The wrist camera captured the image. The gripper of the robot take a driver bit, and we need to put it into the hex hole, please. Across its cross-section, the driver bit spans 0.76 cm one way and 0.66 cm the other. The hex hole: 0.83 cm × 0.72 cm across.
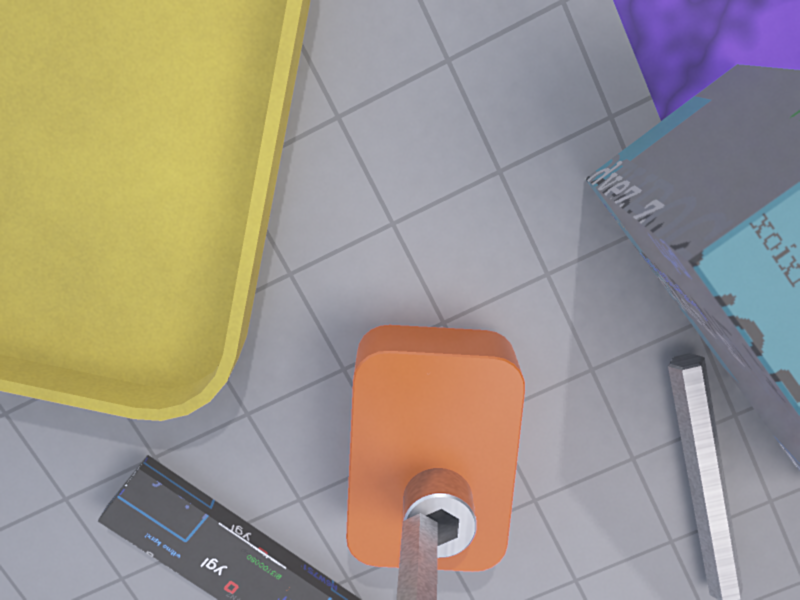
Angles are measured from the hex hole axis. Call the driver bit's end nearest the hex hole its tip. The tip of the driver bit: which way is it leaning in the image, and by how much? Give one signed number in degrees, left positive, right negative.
-2°
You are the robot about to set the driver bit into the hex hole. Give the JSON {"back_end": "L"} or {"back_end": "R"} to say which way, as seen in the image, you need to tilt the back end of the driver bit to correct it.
{"back_end": "R"}
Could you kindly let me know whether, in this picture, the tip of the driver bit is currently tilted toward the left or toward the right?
The tip is tilted toward the right.
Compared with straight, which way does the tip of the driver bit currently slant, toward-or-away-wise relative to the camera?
Away from the camera
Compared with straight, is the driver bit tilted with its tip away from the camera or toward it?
It's tilted with its tip away from the camera.
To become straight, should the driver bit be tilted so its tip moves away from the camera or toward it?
It should be tilted so its tip moves toward the camera.
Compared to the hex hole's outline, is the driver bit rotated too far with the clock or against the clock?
against
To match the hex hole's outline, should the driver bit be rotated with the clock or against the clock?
with
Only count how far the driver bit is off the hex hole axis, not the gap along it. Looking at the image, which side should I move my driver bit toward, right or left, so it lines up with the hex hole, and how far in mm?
Right, 3.8 mm
